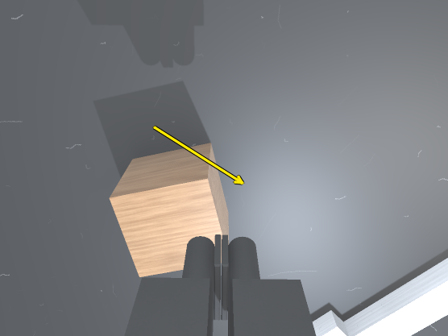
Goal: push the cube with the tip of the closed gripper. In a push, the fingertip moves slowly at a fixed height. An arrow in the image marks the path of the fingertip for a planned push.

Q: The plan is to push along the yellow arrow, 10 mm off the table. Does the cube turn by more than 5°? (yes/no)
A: yes
